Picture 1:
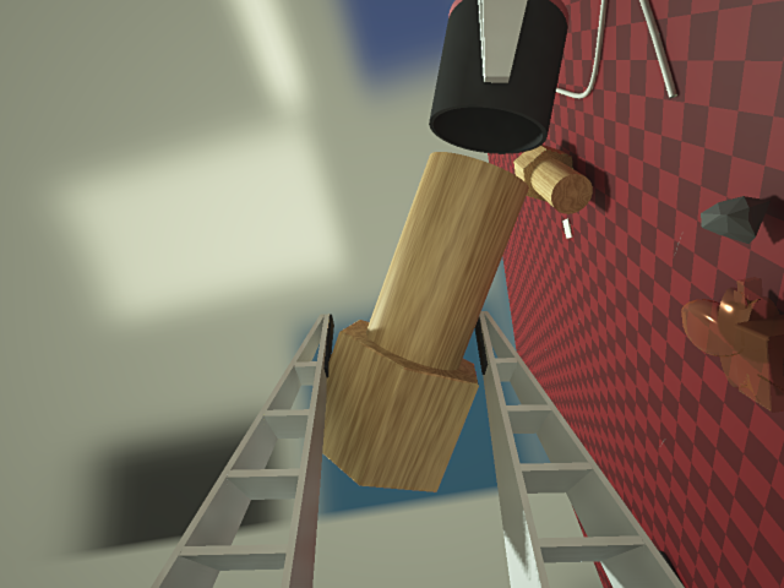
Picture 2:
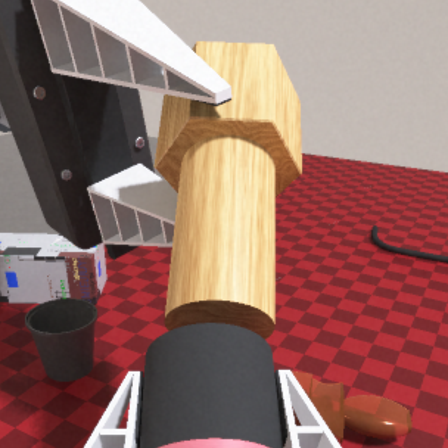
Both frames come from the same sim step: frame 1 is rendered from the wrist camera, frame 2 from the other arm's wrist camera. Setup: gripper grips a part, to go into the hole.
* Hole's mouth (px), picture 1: [486, 132]
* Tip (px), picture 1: [478, 173]
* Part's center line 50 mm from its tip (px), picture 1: [421, 324]
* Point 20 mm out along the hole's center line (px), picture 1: [473, 199]
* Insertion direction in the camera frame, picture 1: [0.18, -0.98, -0.01]
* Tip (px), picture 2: [219, 326]
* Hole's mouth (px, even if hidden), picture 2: [208, 360]
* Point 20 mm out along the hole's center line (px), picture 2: [207, 302]
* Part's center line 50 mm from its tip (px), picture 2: [226, 190]
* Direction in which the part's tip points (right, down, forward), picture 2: [-0.06, 0.90, -0.43]
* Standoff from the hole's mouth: 11.3 mm
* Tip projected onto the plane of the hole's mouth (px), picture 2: [220, 359]
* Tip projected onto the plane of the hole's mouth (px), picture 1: [485, 136]
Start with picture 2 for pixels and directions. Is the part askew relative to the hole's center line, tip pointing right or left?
Left
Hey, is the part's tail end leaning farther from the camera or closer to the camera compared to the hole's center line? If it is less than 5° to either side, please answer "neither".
Closer
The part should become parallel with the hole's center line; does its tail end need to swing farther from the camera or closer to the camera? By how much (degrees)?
Farther, 10°
